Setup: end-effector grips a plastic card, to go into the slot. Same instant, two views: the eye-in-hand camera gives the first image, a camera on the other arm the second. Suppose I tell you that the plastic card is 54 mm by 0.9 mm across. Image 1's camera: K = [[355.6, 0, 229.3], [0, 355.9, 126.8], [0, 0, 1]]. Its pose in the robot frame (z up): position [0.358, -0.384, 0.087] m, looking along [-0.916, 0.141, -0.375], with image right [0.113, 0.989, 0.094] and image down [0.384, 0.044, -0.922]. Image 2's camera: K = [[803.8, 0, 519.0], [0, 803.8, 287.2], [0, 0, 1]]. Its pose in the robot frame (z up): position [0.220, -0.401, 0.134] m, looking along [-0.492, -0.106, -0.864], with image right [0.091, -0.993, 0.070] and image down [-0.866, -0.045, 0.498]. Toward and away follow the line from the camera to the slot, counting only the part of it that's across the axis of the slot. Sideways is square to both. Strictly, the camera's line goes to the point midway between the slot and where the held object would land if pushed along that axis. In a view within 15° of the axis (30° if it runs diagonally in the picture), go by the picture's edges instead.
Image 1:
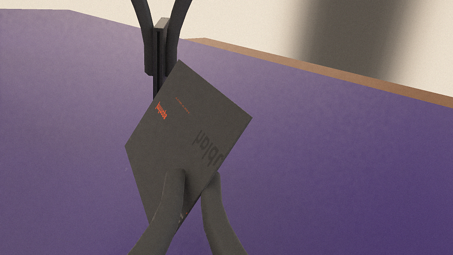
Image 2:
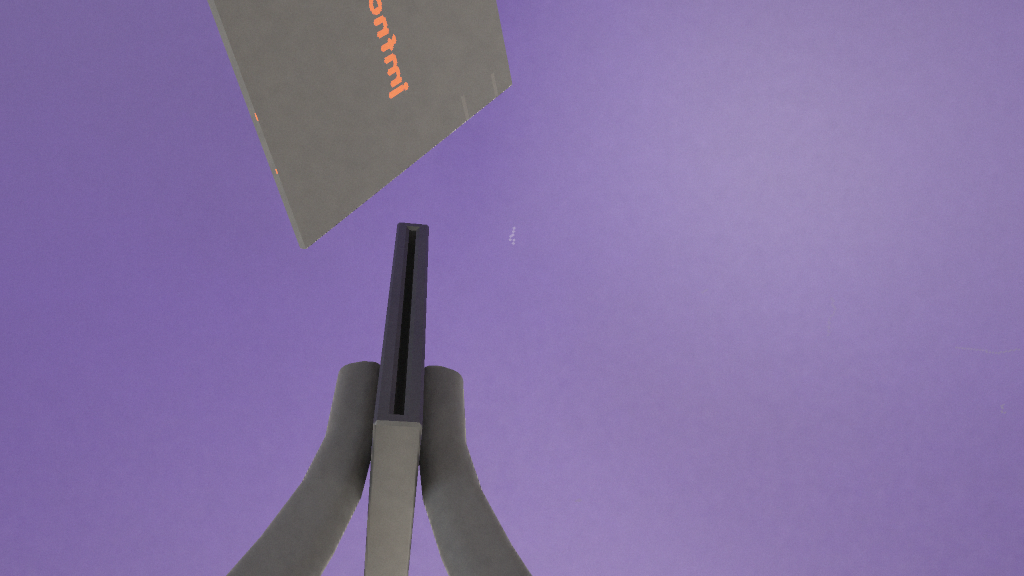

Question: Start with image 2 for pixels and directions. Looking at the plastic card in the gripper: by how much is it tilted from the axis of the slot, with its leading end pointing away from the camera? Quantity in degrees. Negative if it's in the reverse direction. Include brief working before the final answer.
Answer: If it were straight, the plastic card would be seen about 72° from end-on
It's seen about 70° from end-on
Its rear end leans 72 - 70 = 2° towards the camera, so its leading end points away from the camera
Final answer: +2
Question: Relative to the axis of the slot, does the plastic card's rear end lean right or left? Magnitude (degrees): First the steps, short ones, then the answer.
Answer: Leading end at [424, 153]
10 mm back along its center line: [406, 85]
If it were straight, that would be at [430, 82]
The difference has a component of 23.6 px left
At about 7.47 px/mm, that's 23.6 / 7.47 = 3.2 mm
Its rear end leans asin(3.2 / 10) = 19° that way, so its leading end points right
Final answer: Left, 19 degrees
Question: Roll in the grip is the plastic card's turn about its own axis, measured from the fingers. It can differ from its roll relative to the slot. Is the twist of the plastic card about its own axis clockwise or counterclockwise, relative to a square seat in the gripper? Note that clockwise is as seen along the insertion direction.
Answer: Clockwise
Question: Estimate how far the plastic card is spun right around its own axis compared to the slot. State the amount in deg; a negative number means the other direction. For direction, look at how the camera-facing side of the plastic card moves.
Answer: -32
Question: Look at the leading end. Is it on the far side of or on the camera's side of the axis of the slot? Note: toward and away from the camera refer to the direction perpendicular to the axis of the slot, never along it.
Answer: Far side
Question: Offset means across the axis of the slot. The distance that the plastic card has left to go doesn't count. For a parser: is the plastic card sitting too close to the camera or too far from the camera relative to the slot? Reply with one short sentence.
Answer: It is too far from the camera.
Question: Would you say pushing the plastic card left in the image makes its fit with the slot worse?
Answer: No
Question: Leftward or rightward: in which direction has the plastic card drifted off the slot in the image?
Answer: Rightward
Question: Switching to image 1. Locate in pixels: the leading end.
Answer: [151, 103]
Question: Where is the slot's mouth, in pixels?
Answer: [158, 80]
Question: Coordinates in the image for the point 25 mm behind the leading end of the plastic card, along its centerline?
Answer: [162, 120]
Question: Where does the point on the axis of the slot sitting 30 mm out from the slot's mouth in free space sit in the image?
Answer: [150, 99]
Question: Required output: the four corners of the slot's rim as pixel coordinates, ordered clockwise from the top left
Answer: [156, 34], [159, 34], [158, 122], [156, 122]
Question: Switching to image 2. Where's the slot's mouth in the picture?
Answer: [407, 300]
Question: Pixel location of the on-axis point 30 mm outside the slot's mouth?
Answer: [423, 98]
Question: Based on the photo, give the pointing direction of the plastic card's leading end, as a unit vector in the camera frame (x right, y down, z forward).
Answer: [0.18, 0.84, 0.51]
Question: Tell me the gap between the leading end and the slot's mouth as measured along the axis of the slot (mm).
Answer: 20.7 mm
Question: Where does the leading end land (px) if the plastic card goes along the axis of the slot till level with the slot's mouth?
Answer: [413, 283]
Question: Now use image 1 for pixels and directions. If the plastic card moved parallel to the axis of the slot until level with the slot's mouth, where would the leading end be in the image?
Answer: [156, 90]
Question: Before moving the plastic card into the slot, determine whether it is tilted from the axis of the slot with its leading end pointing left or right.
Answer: Left
